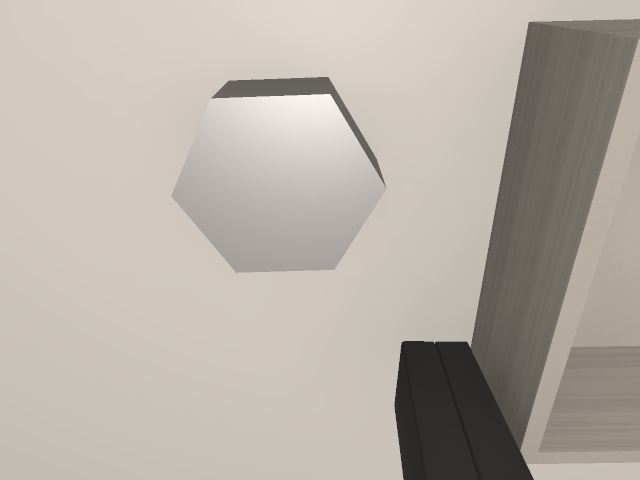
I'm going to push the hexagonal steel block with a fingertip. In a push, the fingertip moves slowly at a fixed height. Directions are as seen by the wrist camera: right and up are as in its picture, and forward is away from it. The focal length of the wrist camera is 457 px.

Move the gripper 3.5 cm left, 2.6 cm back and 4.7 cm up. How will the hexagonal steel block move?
It slides along with almost no turn.

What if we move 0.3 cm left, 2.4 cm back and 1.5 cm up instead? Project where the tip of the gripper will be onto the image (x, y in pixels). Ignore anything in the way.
(444, 337)

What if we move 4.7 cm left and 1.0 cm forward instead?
(256, 365)

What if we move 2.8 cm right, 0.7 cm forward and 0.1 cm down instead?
(524, 371)

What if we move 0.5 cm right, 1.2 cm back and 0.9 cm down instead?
(461, 430)

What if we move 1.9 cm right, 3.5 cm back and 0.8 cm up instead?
(575, 389)
